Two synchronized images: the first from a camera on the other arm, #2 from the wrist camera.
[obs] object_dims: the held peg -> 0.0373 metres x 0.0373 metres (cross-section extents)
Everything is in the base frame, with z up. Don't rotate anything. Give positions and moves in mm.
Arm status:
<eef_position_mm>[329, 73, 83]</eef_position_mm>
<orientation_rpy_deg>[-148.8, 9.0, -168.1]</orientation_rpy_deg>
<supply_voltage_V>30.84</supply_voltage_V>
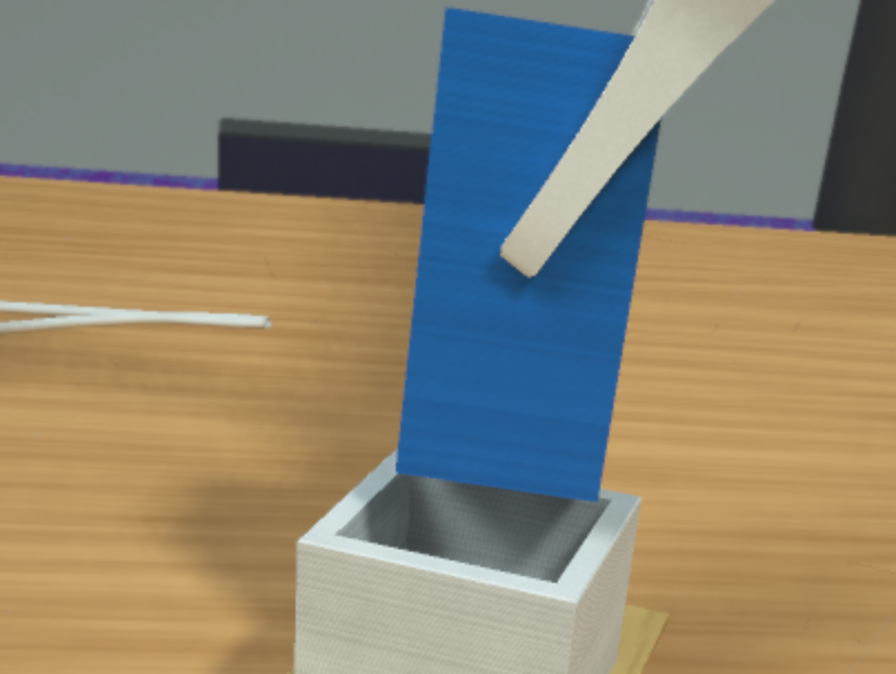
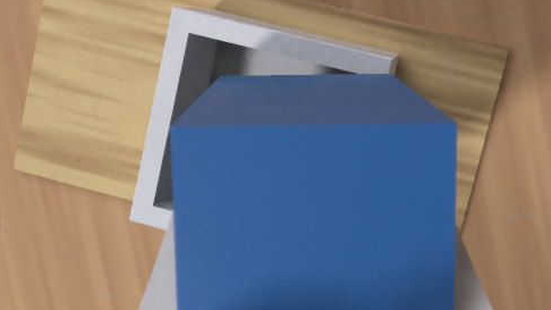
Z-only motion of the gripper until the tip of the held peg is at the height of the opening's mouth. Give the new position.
[329, 73, 77]
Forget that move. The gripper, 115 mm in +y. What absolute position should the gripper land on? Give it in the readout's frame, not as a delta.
[329, 188, 83]
